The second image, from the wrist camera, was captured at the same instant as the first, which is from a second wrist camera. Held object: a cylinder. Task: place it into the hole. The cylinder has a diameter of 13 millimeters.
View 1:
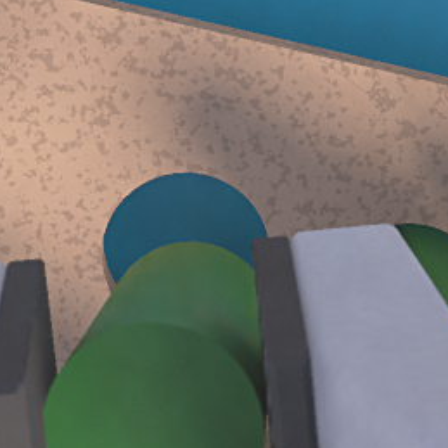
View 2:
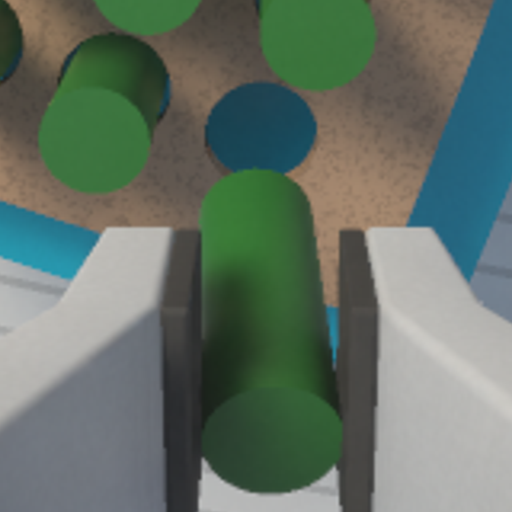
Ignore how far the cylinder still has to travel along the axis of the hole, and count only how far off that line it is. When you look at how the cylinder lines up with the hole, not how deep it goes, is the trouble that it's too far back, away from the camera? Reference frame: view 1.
No

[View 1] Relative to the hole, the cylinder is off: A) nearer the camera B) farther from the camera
A

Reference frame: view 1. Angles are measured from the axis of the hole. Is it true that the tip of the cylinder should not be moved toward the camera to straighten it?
No

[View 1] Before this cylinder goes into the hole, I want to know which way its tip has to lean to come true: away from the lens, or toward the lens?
Toward the lens

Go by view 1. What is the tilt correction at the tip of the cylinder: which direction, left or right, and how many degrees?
Left, 3°
